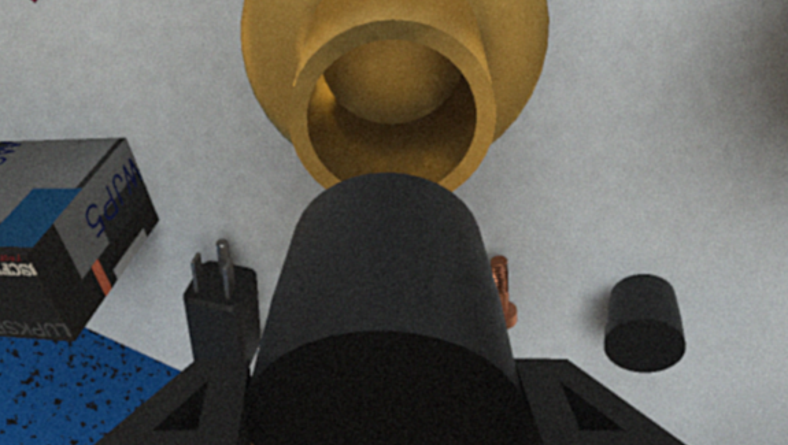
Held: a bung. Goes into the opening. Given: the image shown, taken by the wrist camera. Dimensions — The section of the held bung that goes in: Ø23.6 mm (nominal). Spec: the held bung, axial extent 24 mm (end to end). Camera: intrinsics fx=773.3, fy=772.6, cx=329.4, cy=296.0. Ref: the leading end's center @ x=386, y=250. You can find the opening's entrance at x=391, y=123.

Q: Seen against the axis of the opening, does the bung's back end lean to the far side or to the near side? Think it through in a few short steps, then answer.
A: Leading end at x=386, y=250
20 mm back along its center line: x=383, y=389
If it were straight, that would be at x=383, y=377
The difference has a component of 12.3 px to the far side
At about 7.64 px/mm, that's 12.3 / 7.64 = 1.6 mm
Its back end leans asin(1.6 / 20) = 5° that way, so its leading end points to the near side
Answer: far side
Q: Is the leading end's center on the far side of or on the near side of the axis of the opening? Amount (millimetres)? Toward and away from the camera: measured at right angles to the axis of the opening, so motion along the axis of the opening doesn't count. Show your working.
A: Leading end at x=386, y=250, opening at x=391, y=123
Gap along the axis ≈ 32.0 mm
Pushed straight in, it lands at x=389, y=121
Its miss has a component of 1.4 px to the near side
Scale that way ≈ 6.38 px/mm
Offset = 1.4 / 6.38 = 0.2 mm
Answer: near side, 0.2 mm
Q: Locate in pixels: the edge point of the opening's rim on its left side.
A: x=306, y=122
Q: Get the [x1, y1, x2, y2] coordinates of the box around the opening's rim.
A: [306, 39, 476, 195]
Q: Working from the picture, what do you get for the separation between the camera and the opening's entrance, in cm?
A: 11.5 cm
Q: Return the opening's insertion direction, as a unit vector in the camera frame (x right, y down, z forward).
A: [0.07, -0.63, 0.78]
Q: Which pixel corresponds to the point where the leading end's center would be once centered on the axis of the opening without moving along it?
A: x=388, y=252
